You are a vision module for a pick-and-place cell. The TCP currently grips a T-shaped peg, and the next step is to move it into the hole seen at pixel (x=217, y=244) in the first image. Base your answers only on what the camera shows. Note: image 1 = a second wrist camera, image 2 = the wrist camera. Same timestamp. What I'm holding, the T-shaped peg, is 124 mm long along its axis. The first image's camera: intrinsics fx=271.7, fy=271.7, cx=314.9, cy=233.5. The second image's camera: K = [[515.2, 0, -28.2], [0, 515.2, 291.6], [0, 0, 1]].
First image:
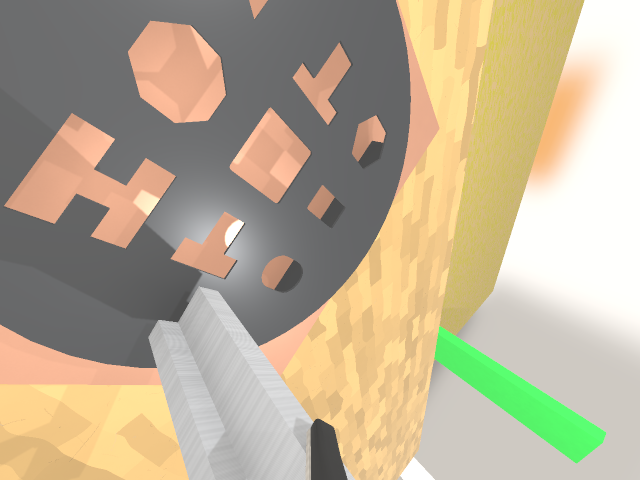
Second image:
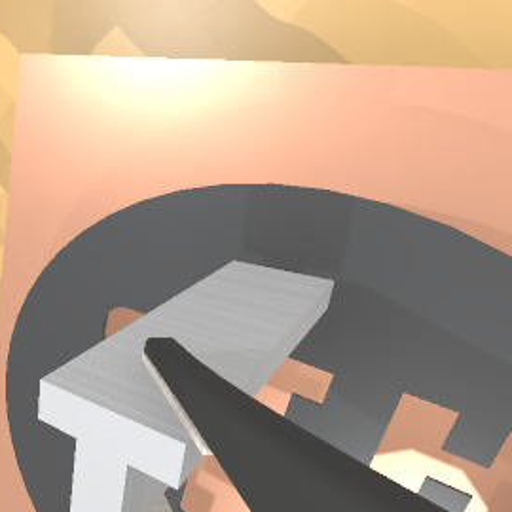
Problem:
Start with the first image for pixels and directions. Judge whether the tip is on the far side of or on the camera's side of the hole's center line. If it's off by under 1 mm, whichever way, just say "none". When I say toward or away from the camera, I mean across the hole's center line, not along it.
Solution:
far side
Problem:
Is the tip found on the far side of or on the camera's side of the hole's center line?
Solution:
far side
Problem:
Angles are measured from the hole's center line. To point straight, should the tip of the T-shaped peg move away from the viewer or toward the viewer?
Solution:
toward
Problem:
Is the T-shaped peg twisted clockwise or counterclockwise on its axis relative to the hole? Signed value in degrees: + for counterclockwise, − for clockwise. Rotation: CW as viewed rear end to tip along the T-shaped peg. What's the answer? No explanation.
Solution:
4
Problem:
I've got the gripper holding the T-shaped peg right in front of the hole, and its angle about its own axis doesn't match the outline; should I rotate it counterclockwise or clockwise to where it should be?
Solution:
Rotate it 4° clockwise.
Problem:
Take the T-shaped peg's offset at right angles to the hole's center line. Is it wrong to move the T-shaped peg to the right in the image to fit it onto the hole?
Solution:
No
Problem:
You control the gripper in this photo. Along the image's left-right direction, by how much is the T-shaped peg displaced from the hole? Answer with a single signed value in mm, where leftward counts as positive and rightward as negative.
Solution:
+32.4 mm
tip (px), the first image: [193, 314]
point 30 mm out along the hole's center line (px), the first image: [239, 266]
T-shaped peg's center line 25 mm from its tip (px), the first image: [208, 342]
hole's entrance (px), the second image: [267, 393]
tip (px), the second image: [271, 311]
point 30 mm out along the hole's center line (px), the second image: [240, 422]
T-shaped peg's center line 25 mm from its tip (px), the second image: [250, 332]
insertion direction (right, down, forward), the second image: [0.72, -0.23, 0.66]
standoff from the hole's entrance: 12.4 mm
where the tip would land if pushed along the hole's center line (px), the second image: [282, 303]
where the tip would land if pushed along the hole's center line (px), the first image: [187, 302]
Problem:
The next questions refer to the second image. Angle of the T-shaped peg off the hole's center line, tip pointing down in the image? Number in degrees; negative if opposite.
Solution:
-1
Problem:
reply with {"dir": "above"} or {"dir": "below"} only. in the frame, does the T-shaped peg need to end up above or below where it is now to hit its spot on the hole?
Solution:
{"dir": "below"}
